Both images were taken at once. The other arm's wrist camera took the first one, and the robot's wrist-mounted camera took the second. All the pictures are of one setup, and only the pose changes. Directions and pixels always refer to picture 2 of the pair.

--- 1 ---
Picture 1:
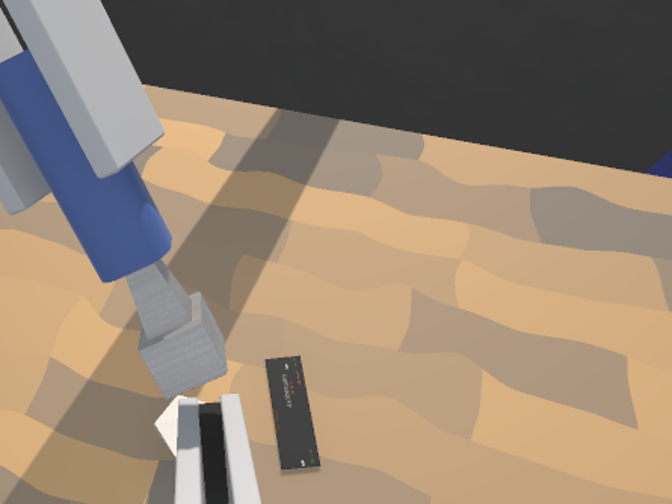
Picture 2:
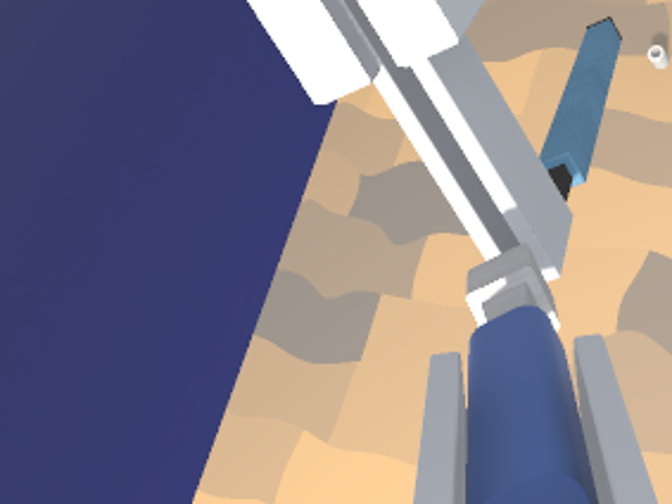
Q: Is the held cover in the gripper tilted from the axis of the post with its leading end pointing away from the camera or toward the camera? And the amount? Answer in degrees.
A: Away, 20°
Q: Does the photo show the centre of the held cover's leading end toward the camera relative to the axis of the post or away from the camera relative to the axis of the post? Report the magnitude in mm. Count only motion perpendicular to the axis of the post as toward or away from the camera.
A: Toward, 6.3 mm
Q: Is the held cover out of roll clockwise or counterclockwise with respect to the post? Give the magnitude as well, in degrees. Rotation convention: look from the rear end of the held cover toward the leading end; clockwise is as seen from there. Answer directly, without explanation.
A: Clockwise, 2°
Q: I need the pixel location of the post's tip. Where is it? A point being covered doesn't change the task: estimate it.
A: (529, 272)

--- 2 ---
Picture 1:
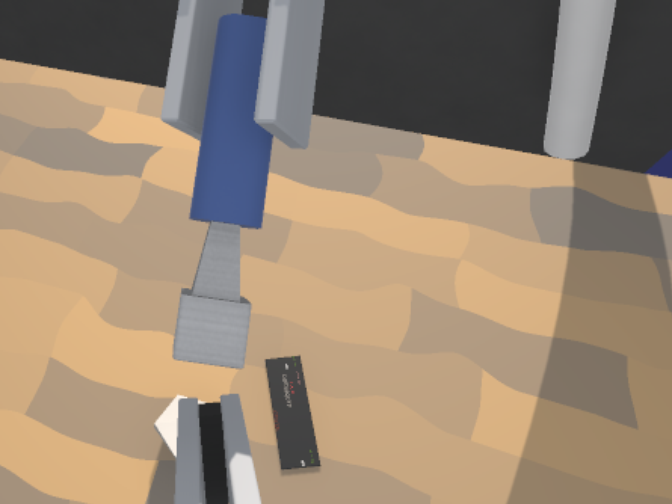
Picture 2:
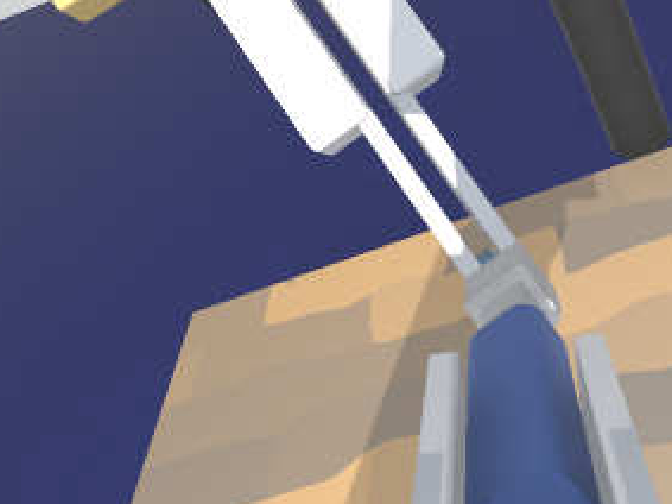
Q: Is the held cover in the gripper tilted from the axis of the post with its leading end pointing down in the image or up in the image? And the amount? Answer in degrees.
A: Up, 18°
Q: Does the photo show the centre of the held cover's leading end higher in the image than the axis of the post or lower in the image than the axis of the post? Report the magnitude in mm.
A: Higher, 7.6 mm
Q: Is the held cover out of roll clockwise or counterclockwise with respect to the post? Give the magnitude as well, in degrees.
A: 0°
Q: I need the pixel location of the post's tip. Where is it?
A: (529, 314)

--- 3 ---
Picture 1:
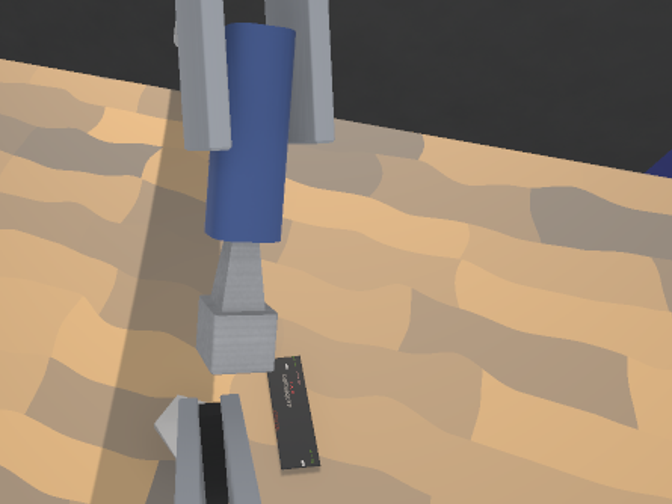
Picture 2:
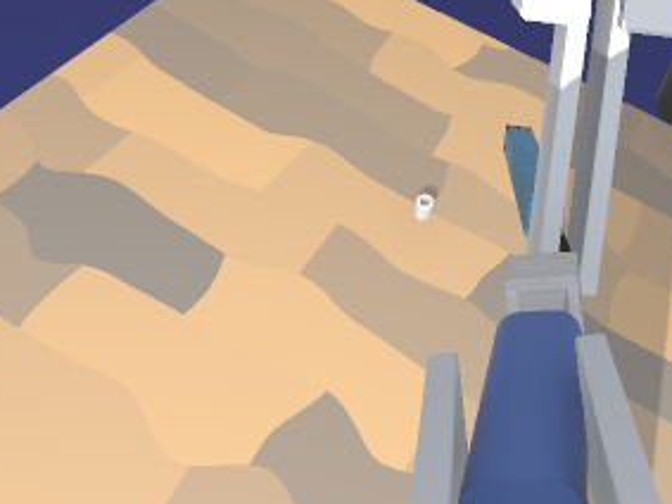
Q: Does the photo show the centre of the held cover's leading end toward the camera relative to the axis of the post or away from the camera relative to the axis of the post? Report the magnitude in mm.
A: Toward, 5.2 mm
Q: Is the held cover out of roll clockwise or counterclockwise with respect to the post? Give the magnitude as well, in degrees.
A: Counterclockwise, 13°
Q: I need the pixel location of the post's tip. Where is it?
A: (565, 279)
